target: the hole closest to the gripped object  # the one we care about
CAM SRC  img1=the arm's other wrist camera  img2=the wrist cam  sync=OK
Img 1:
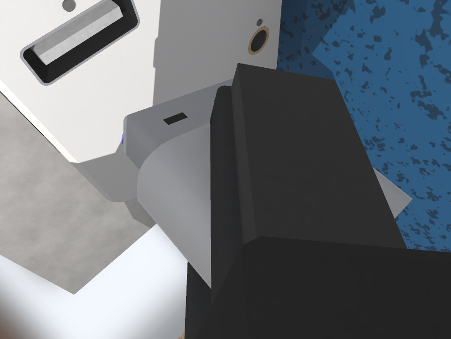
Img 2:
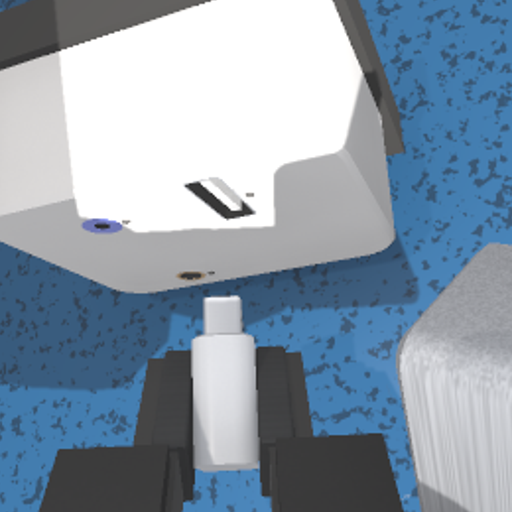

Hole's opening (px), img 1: (85, 37)
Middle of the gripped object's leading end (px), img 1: (181, 112)
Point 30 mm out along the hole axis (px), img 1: (191, 133)
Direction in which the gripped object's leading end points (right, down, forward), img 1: [-0.66, -0.64, 0.39]
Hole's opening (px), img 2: (221, 200)
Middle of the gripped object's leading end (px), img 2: (224, 310)
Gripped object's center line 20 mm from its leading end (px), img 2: (227, 403)
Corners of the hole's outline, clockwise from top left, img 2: (183, 184), (216, 177), (256, 213), (226, 219)
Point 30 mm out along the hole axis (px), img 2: (227, 330)
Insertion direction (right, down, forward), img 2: [-0.06, -0.96, 0.27]
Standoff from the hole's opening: 25.0 mm
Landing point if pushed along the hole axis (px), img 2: (220, 204)
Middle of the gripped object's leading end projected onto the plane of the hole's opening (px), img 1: (97, 37)
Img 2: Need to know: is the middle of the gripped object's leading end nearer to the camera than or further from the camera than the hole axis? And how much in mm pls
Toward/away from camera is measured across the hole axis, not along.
2.3 mm further
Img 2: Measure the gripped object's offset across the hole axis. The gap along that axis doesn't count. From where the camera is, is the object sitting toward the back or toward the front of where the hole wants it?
back
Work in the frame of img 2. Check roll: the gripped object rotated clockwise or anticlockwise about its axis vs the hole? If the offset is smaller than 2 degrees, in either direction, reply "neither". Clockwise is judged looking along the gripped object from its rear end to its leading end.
Clockwise
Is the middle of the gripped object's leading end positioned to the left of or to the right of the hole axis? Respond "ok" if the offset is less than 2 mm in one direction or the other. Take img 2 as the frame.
ok
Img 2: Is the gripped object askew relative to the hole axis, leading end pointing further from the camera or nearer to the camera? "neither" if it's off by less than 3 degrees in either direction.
neither
